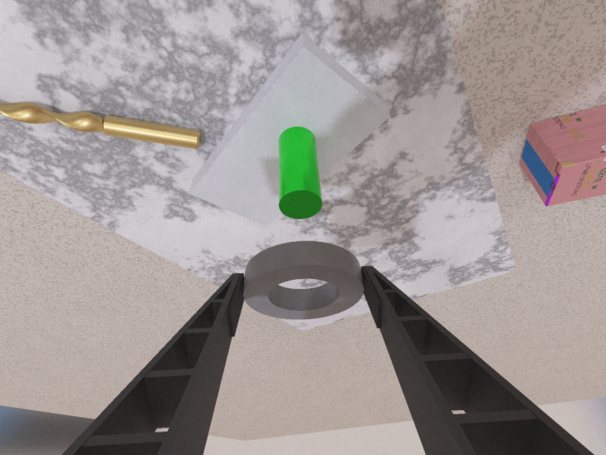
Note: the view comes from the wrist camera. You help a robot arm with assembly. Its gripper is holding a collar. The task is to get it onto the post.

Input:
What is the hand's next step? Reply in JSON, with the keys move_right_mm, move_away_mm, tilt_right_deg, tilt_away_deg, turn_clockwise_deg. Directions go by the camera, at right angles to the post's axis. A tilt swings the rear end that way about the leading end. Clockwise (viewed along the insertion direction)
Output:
{"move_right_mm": 0.7, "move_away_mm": -1.3, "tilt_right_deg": 0, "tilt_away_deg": 0, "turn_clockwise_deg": 0}
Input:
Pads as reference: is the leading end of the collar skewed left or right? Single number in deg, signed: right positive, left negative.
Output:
0.4
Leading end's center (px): (302, 273)
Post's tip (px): (300, 205)
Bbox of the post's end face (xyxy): [278, 190, 322, 219]
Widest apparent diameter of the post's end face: 44 px
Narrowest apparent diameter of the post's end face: 29 px
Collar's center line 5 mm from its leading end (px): (303, 284)
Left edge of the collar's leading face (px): (245, 276)
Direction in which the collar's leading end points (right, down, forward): [-0.04, -0.80, 0.60]
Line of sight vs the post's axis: 48.8°
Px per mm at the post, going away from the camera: 1.5
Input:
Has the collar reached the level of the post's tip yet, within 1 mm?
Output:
No
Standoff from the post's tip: 34 mm
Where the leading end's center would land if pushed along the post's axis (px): (299, 207)
